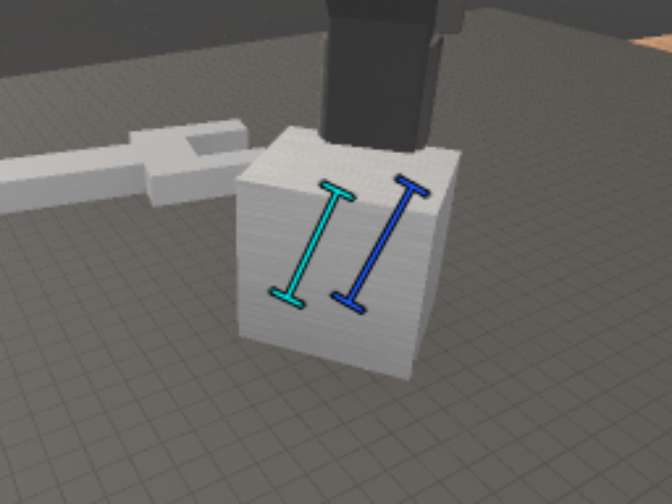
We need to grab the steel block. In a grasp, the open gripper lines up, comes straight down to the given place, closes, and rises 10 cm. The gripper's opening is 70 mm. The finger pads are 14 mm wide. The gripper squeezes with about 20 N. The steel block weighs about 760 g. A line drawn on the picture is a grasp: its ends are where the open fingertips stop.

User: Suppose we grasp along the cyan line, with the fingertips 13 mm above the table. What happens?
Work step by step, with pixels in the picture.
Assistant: Open fingertips: (287, 298) and (337, 191)
Way in: a finger hits the steel block at (317, 195).
Answer: A finger hits the steel block on the way in.
